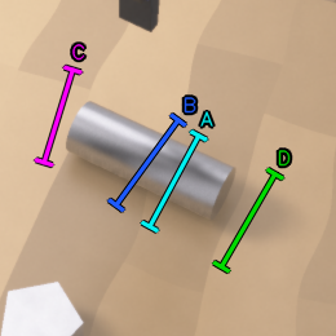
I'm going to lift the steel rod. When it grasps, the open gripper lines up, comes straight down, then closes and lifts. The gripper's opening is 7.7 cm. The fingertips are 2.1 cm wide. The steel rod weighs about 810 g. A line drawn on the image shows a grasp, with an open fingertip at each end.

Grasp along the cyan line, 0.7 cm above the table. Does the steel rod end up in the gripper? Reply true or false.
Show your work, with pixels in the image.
Open fingertips: (149, 226) and (198, 135)
Way in: clear.
The fingers overlap it by 2.9 cm from their tips.
Width at the pads: 3.6 cm
Once gripped, the pads press on it head-on.
Weight: about 810 g
Center of mass: (149, 159), 1.8 cm horizontally from the middle of where it's gripped
The pads can hold that.
Answer: true
